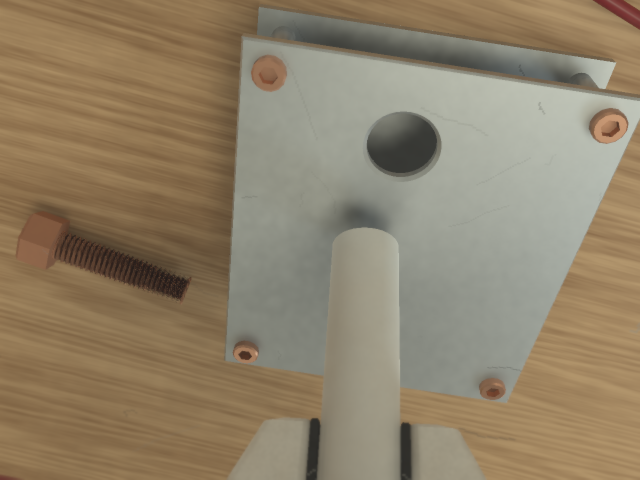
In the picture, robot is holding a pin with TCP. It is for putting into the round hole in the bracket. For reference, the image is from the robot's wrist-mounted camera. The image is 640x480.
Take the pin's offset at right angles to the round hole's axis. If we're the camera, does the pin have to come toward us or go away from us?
toward us
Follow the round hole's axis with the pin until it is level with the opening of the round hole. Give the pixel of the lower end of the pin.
[366, 229]
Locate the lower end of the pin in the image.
[365, 247]
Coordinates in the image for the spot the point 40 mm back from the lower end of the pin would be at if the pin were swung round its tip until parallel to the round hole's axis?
[360, 406]
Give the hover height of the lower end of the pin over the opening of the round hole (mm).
6 mm
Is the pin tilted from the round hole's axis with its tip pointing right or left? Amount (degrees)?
right, 1 deg
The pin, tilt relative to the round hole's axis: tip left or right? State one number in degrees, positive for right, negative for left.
1
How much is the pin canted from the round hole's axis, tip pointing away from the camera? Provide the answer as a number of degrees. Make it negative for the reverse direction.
-19
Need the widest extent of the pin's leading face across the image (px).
66 px
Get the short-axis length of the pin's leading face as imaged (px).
38 px
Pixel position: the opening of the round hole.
[401, 148]
